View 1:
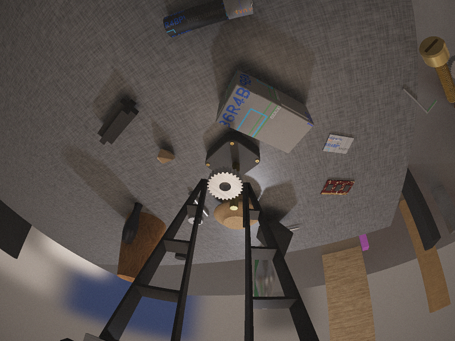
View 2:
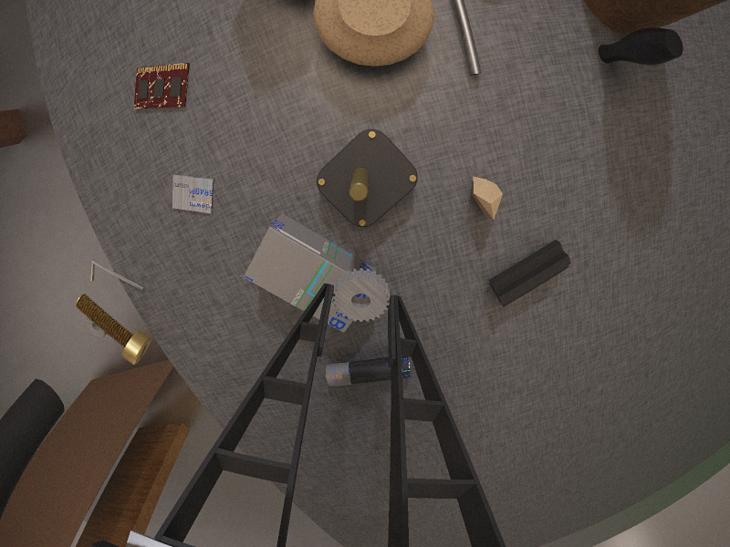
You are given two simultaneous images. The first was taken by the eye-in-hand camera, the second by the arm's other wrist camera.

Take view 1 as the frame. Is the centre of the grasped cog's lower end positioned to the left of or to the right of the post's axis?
Left

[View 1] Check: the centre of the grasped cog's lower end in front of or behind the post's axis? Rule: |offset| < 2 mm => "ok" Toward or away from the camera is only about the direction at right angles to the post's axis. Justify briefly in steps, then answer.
Leading end at [225, 180], post at [233, 208]
Gap along the axis ≈ 5.0 mm
Pushed straight on, it lands at [226, 175]
Its miss has a component of 31.9 px toward the viewer
Scale that way ≈ 0.73 px/mm
Offset = 31.9 / 0.73 = 43.7 mm
Final answer: In front

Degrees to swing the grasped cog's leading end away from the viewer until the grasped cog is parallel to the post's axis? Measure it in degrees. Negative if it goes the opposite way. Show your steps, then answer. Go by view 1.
If it were straight, the grasped cog would be seen about 50° from end-on
It's seen about 38° from end-on
Its rear end leans 50 - 38 = 12° toward the viewer, so its leading end points away from the viewer
Final answer: -12

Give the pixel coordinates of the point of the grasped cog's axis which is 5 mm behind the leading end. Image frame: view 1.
[225, 184]

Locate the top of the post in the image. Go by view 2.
[358, 192]

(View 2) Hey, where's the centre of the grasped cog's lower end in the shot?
[361, 291]

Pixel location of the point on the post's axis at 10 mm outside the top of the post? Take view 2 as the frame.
[358, 197]

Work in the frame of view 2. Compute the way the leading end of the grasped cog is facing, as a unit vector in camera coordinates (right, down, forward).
[0.04, -0.58, 0.81]

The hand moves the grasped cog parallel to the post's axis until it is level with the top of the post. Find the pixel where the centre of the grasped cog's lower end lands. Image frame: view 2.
[361, 286]
